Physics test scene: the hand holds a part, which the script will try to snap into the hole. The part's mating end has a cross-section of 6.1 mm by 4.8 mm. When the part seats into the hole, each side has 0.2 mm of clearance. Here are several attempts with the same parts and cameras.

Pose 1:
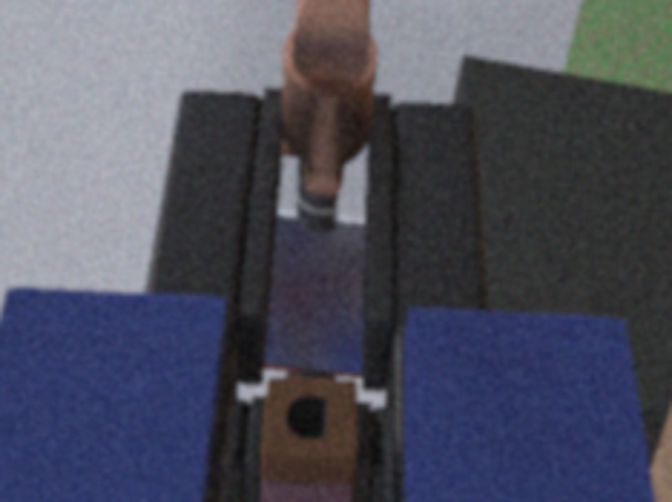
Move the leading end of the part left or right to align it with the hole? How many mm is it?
0.0 mm

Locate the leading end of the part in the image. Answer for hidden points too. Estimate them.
(321, 213)

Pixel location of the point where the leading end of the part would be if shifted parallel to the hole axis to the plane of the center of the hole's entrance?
(310, 417)

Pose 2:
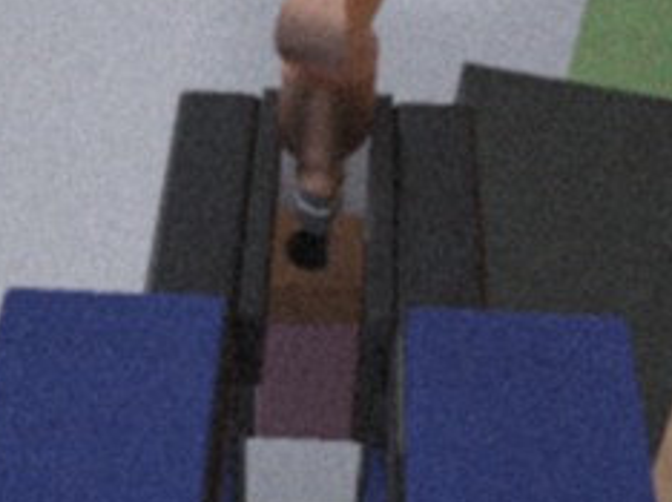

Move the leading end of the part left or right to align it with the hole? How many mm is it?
Left, 0.9 mm

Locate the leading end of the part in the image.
(321, 214)

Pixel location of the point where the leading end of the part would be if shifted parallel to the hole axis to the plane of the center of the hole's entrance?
(318, 277)

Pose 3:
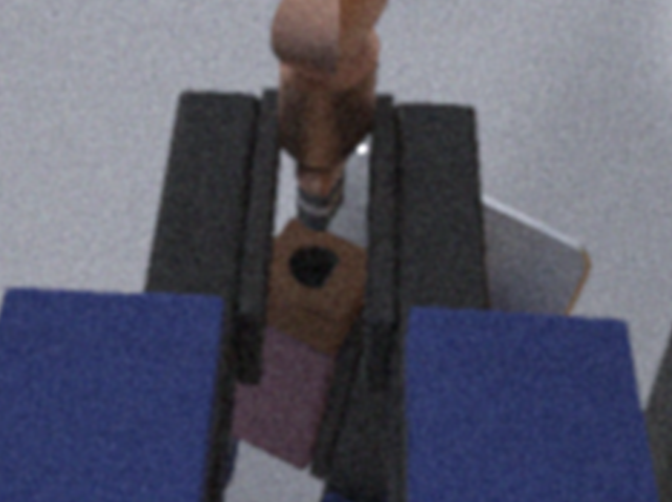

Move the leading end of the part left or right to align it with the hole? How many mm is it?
Right, 0.7 mm

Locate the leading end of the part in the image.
(321, 213)

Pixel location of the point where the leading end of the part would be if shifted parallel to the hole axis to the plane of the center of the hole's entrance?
(307, 278)
